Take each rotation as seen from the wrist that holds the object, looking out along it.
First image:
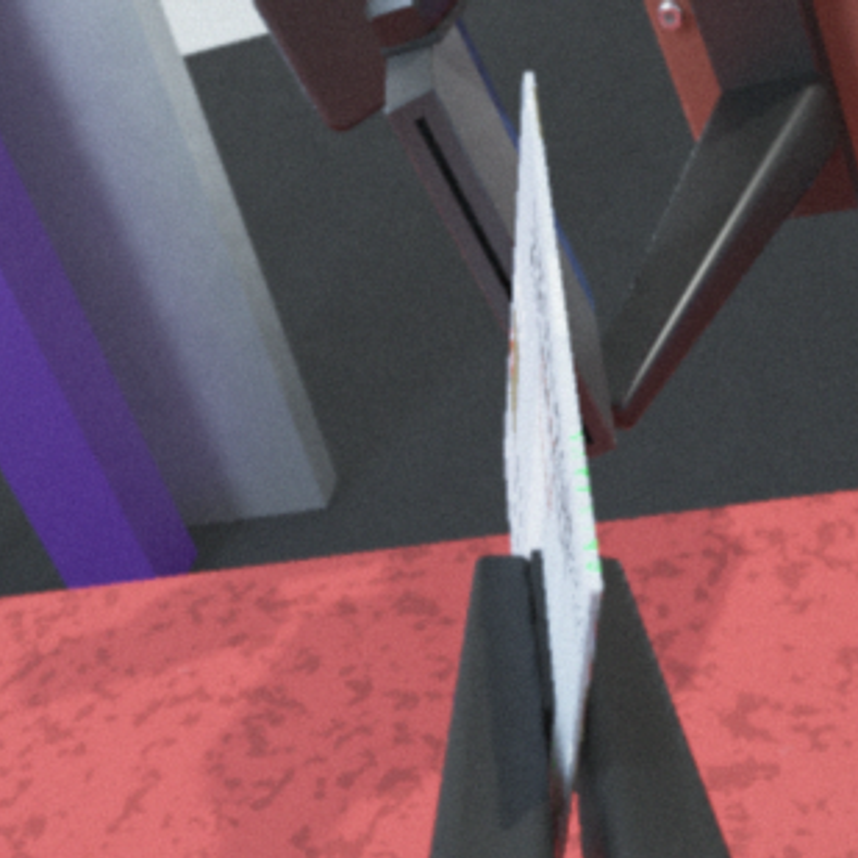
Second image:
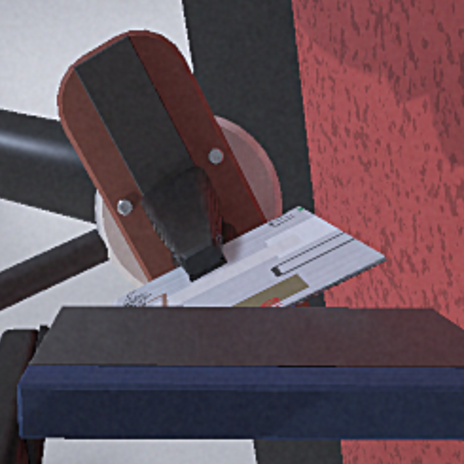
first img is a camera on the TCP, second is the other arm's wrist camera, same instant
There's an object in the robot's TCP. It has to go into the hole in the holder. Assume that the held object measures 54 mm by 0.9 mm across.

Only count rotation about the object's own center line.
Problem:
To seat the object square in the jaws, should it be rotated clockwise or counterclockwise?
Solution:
Clockwise

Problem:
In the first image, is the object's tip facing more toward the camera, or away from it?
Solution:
Away

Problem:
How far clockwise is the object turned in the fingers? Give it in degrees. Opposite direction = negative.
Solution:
-2
